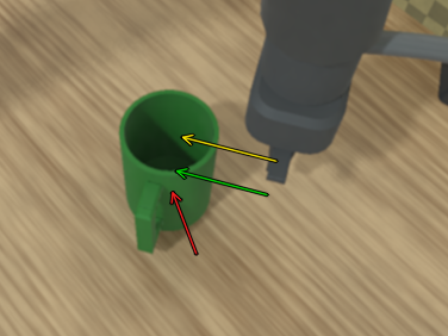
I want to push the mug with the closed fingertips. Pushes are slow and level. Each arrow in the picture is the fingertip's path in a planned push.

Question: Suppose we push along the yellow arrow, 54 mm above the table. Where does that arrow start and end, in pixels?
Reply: From (276, 161) to (182, 137)

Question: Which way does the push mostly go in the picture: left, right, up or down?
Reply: left

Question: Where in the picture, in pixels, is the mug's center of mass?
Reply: (166, 174)

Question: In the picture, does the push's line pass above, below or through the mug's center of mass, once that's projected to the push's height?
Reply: Above it

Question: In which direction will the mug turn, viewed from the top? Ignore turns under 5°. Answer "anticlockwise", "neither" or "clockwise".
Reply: anticlockwise
